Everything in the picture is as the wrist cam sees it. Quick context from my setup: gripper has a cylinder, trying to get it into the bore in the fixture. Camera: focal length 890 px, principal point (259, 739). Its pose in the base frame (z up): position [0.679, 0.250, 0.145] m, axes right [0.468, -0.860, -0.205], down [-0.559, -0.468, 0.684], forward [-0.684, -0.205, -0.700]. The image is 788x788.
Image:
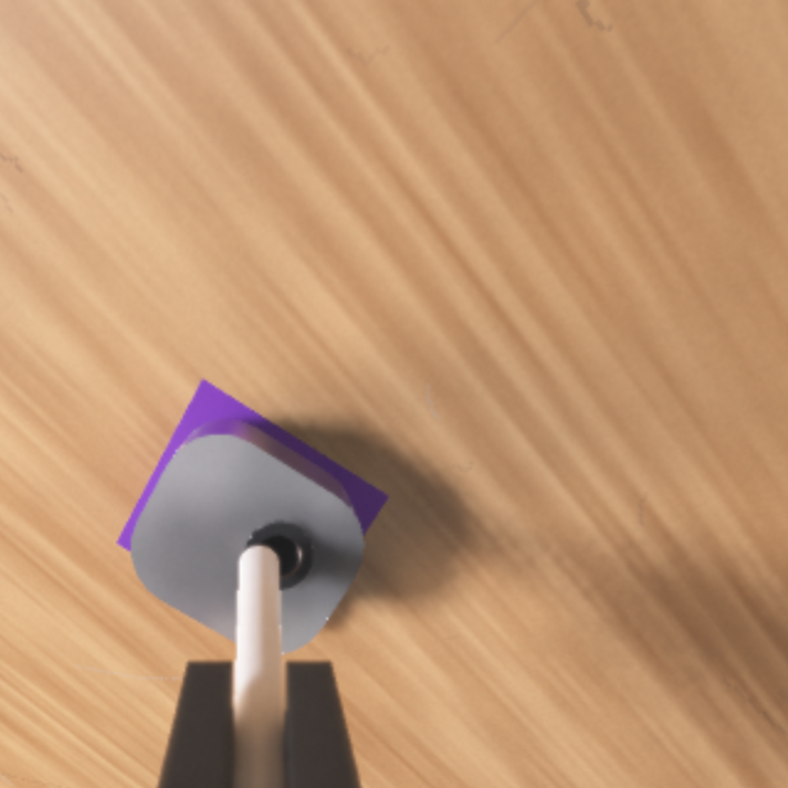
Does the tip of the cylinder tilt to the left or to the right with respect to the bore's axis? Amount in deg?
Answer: Left, 1°
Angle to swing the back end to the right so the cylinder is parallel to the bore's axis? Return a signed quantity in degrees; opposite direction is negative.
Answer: -1
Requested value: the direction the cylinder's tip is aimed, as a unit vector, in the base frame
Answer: [-0.18, 0.14, -0.97]
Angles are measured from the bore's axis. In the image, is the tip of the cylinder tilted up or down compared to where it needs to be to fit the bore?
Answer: up
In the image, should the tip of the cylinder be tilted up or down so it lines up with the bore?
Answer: down
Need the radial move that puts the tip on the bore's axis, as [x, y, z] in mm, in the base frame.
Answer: [1.3, -2.6, -0.5]
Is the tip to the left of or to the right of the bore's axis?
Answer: Left
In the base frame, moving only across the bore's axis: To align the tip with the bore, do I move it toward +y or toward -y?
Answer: -y
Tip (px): (259, 563)
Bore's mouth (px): (278, 556)
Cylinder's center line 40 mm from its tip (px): (259, 729)
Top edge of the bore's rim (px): (279, 536)
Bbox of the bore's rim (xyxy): [259, 537, 298, 576]
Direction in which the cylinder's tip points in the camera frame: [0.00, -0.63, 0.77]
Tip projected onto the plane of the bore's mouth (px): (259, 556)
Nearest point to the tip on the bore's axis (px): (279, 564)
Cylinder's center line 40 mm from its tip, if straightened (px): (253, 654)
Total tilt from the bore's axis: 14°
